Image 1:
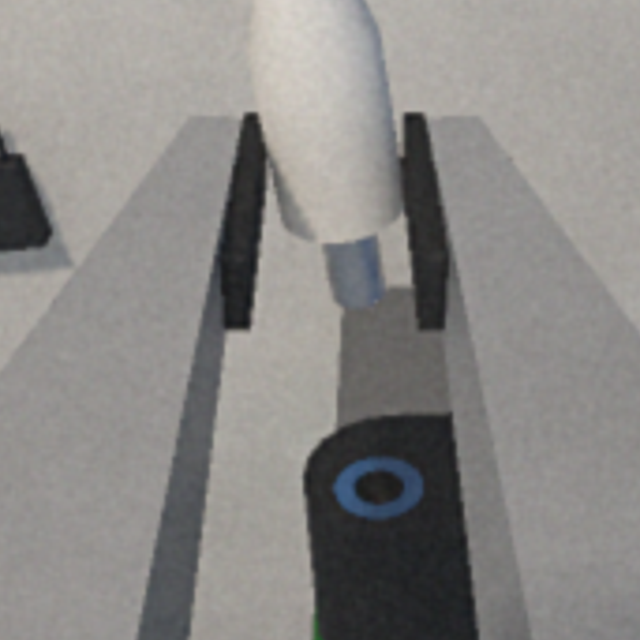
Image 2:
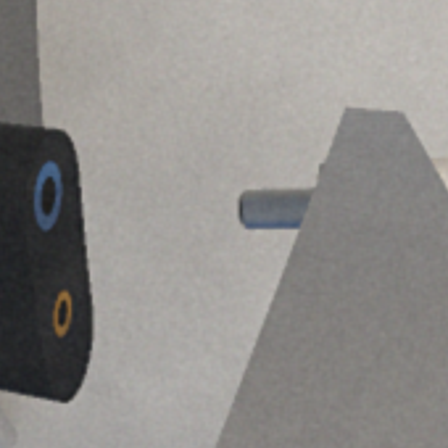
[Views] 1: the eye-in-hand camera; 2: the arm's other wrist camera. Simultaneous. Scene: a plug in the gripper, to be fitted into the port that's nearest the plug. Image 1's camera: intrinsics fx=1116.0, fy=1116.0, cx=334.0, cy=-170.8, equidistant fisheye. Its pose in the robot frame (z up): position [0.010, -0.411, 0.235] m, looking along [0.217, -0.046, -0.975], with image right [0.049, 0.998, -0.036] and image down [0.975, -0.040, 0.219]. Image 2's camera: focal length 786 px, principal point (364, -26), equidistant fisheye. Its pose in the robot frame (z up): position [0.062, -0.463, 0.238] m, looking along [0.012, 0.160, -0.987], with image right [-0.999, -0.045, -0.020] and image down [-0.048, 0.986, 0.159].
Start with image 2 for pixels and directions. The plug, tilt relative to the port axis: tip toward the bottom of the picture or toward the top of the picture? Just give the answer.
Down

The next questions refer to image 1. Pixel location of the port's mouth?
(379, 487)

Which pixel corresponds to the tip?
(360, 298)

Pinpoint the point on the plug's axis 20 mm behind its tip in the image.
(328, 126)

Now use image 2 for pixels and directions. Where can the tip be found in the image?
(240, 209)

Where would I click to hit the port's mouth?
(48, 195)

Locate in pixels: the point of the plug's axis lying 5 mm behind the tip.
(277, 209)

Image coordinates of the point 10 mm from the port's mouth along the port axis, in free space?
(114, 204)

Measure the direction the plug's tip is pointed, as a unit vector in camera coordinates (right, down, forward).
[-1.00, 0.06, 0.04]

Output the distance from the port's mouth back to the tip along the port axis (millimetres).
27.9

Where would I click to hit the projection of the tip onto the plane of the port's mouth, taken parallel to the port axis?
(47, 189)

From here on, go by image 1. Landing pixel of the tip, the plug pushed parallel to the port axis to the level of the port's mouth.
(369, 487)

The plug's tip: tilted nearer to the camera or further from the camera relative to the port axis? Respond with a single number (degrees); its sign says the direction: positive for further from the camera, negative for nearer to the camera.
0

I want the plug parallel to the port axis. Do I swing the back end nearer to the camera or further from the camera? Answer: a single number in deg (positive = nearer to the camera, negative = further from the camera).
0
